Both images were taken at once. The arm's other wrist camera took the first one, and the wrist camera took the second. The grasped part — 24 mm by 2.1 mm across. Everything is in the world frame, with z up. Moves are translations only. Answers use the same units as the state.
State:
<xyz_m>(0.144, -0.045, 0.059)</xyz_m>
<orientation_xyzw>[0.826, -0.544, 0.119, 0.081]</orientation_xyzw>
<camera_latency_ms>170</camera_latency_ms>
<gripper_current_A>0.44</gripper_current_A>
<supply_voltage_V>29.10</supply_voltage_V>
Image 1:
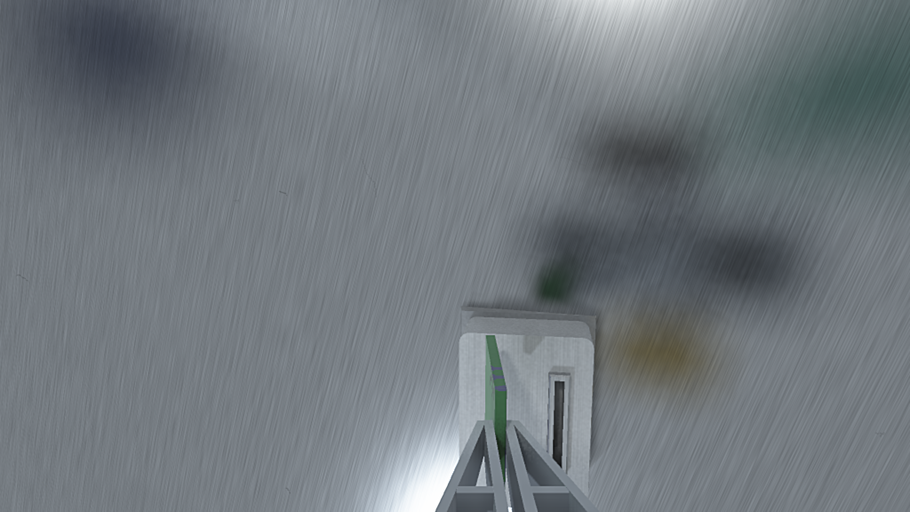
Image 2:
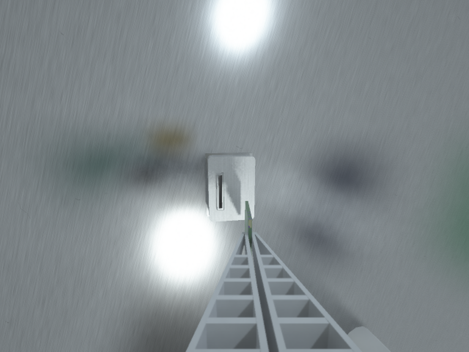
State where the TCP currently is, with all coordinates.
(0.144, -0.045, 0.059)
